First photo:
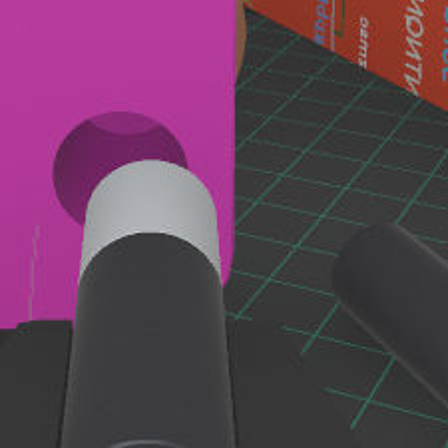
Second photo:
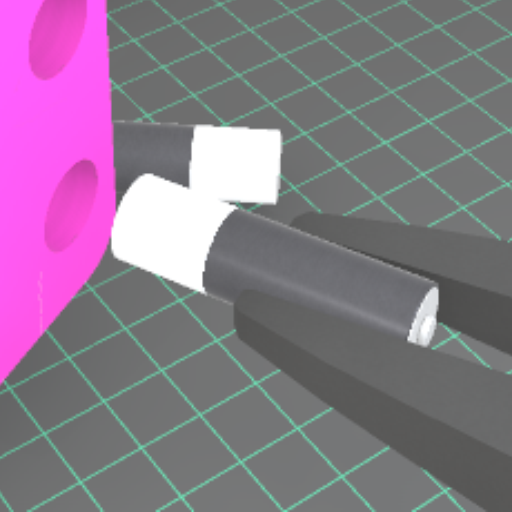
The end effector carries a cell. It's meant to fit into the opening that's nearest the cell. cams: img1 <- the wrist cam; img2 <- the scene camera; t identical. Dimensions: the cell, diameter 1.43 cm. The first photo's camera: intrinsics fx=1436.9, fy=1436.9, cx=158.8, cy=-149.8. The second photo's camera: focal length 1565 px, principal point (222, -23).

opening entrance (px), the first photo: (120, 175)
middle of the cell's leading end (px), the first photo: (151, 219)
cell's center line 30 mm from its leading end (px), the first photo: (149, 375)
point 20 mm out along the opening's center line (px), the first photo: (114, 259)
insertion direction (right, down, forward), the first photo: [0.00, -0.21, 0.98]
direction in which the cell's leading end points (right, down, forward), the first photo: [0.00, -0.21, 0.98]
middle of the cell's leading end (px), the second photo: (132, 215)
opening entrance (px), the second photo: (71, 205)
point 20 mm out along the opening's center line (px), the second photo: (179, 248)
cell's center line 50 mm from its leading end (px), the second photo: (422, 329)
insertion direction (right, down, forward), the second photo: [-0.88, -0.28, 0.39]
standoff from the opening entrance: 9.2 mm
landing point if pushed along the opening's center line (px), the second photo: (83, 196)
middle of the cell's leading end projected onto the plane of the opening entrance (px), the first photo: (151, 182)

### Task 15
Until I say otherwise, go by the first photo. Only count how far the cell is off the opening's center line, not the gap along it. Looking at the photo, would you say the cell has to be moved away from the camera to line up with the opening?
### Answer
No

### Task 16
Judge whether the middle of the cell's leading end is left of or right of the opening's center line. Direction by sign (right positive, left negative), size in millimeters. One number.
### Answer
3.6

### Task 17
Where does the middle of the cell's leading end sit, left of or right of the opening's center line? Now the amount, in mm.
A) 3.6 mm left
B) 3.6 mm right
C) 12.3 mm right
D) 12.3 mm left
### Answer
B
